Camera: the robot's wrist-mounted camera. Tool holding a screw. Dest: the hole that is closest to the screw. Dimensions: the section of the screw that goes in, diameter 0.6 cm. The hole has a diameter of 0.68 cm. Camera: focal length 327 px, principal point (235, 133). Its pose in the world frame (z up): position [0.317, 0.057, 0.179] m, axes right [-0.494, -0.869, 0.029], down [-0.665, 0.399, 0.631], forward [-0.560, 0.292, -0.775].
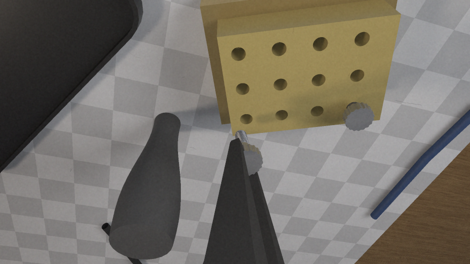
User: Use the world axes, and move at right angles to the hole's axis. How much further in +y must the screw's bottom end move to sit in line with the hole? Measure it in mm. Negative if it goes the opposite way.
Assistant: -3.9
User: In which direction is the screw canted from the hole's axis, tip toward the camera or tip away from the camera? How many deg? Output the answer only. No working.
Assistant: away, 7°
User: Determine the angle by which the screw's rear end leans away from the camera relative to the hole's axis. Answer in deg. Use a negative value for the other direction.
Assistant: -7
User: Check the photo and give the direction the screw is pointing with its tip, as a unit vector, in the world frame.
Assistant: [-0.07, 0.13, -0.99]
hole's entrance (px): (246, 119)
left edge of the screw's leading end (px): (234, 135)
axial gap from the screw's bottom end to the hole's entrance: 10.7 mm
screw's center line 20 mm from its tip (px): (245, 157)
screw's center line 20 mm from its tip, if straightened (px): (242, 161)
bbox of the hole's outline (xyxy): [239, 114, 252, 124]
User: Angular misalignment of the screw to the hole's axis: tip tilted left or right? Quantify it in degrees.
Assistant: left, 5°
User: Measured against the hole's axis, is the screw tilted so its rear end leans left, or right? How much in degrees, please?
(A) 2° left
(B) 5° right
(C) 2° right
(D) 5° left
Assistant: B
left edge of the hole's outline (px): (239, 119)
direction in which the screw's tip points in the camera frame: [-0.11, -0.52, 0.85]
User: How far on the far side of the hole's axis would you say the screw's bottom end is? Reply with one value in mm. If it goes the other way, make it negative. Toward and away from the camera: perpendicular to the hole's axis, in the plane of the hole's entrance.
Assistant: 1.5
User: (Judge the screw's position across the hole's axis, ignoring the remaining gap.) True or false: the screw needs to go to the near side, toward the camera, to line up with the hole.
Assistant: True
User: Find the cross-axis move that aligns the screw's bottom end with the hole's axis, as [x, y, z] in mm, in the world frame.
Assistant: [-0.2, -3.9, 0.0]
